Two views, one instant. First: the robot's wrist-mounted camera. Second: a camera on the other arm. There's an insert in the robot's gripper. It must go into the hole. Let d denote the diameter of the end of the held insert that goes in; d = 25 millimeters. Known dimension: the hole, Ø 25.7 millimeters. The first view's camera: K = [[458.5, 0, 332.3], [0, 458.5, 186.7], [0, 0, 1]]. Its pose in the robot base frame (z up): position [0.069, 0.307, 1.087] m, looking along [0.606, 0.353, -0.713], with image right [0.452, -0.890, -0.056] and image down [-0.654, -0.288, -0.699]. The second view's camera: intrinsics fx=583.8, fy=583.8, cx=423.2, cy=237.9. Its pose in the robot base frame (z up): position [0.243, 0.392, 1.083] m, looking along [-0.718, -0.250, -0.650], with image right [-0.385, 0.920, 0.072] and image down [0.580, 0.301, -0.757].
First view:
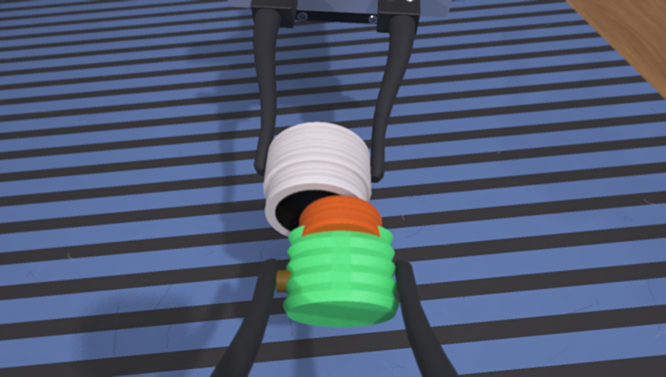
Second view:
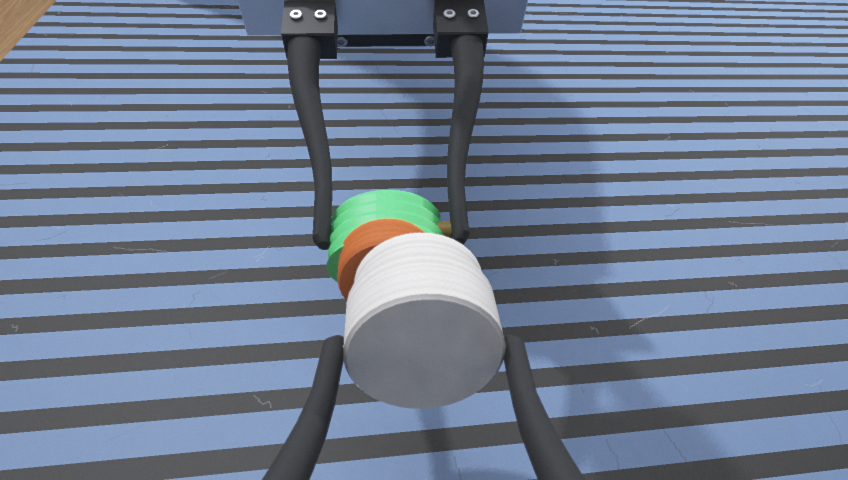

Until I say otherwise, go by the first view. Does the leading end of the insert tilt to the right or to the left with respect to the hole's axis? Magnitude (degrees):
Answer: left, 0.4 degrees
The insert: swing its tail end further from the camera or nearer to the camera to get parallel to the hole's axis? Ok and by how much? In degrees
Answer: nearer, 0.2 degrees
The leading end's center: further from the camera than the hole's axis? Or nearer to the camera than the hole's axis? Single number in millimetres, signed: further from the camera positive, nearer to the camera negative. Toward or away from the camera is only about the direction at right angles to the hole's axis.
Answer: -0.2
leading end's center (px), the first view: x=340, y=219
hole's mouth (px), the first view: x=316, y=215
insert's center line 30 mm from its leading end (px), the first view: x=341, y=312
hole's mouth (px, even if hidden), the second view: x=418, y=285
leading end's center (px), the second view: x=388, y=282
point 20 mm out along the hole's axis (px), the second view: x=414, y=238
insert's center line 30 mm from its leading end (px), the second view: x=386, y=216
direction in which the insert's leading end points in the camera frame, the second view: [0.07, 0.57, -0.82]
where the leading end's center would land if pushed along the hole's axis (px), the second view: x=388, y=286
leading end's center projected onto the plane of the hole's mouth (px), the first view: x=340, y=215
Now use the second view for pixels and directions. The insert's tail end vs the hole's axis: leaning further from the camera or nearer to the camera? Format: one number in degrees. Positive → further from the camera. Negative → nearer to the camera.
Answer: 0.2
